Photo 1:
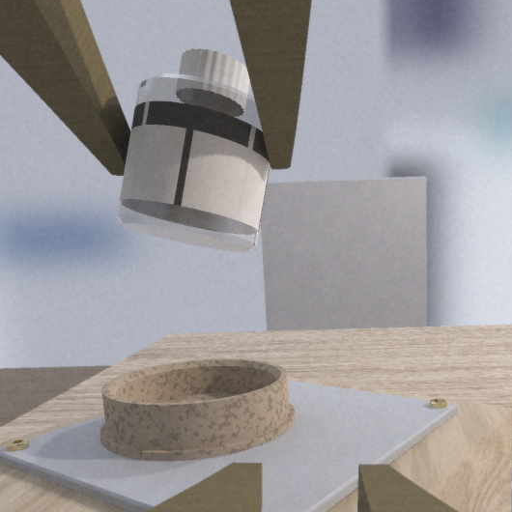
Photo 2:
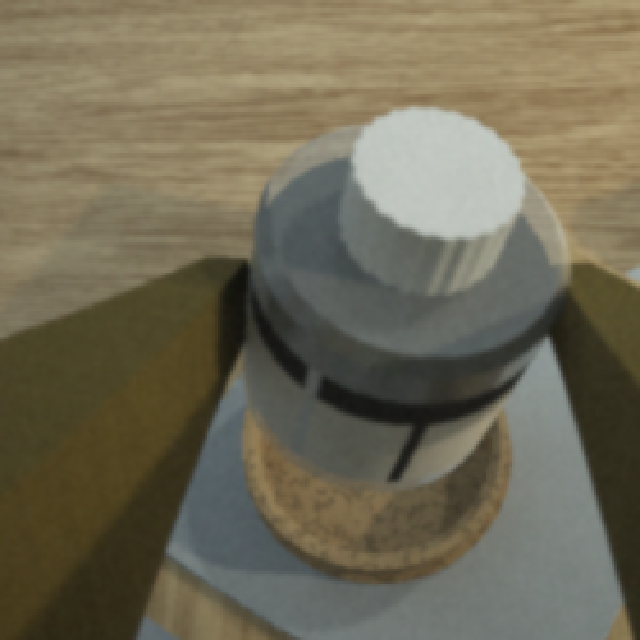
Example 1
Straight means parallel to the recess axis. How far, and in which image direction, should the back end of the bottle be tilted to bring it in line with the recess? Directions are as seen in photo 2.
11° to the left
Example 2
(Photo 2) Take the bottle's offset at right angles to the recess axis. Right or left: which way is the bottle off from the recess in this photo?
It's off to the right.
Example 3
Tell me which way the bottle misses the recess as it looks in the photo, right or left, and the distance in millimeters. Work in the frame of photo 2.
Right, 0.8 millimeters
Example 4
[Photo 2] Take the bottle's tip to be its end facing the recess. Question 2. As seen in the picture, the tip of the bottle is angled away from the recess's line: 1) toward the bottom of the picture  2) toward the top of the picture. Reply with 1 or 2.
1
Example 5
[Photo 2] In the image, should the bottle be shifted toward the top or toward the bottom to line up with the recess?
Toward the top
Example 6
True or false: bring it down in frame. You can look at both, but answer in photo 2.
False
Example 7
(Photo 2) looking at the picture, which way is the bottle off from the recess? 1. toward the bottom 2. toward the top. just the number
1
